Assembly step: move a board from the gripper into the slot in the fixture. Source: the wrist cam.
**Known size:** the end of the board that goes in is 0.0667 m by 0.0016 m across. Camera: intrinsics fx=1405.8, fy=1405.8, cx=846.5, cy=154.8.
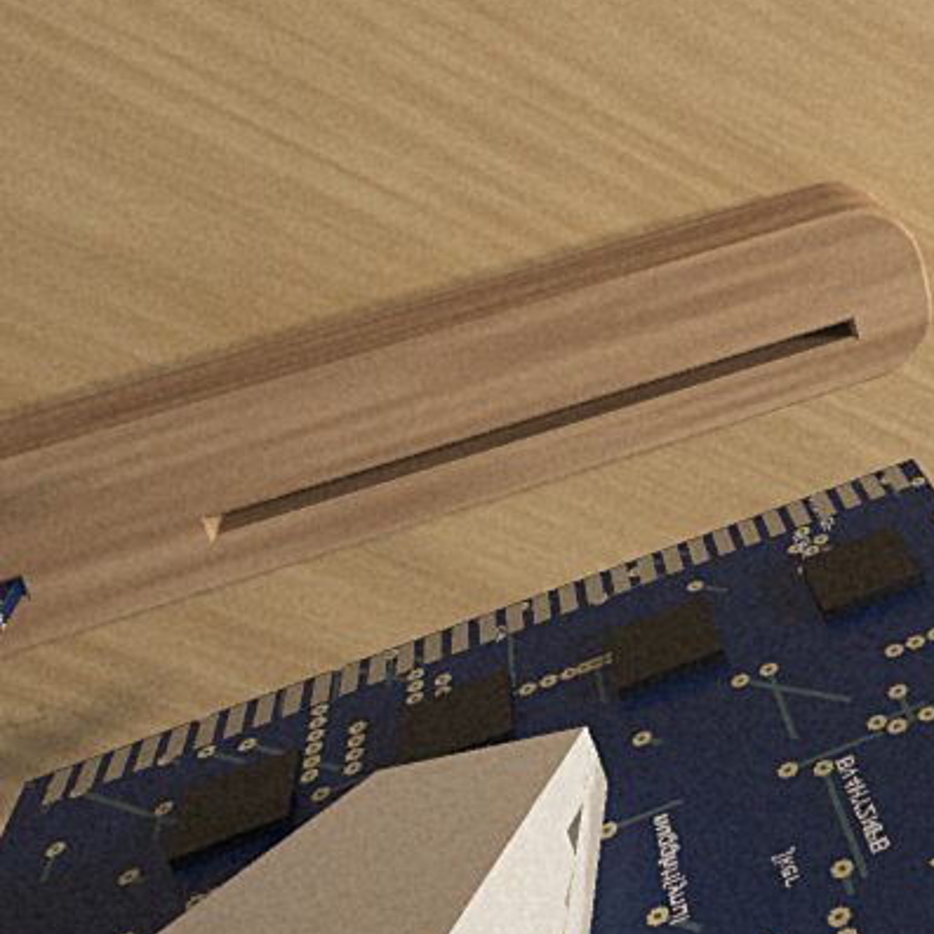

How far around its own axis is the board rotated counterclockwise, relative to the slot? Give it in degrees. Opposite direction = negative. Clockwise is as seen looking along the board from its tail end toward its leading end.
1
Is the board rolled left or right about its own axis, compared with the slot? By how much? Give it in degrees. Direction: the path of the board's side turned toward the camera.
left, 1°
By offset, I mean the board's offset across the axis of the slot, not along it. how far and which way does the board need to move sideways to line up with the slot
5 mm right
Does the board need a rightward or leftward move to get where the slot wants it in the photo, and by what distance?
Rightward, 5 mm
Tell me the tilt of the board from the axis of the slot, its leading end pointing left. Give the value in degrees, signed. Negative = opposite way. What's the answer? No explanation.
1
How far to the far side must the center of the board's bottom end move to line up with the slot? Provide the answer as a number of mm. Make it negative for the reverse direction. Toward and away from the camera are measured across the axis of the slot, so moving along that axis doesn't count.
3
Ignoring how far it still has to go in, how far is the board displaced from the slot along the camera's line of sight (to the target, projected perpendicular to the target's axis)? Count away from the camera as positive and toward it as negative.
-3 mm
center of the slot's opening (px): (545, 425)
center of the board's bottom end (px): (499, 617)
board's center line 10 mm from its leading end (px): (503, 695)
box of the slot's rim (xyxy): [217, 323, 846, 534]
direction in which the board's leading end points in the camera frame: [-0.26, -0.22, 0.94]
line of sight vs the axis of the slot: 24°
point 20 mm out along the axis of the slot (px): (554, 517)
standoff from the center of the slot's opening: 41 mm
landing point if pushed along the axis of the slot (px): (494, 401)
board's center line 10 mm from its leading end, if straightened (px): (500, 697)
